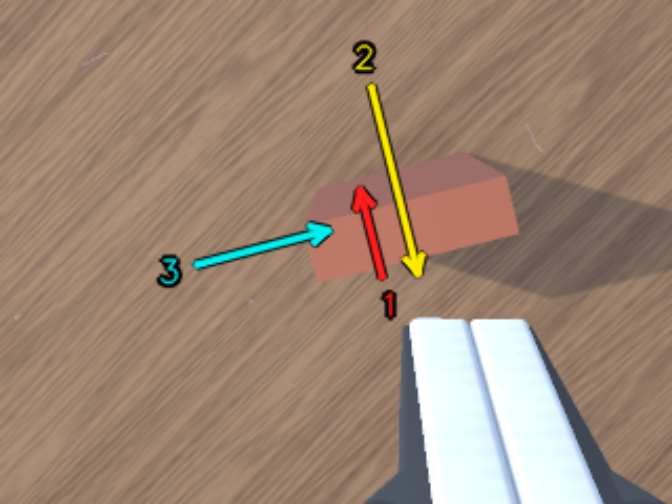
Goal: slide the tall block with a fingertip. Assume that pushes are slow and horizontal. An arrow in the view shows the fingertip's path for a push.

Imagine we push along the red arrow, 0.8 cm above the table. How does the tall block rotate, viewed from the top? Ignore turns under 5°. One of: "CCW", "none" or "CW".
CW
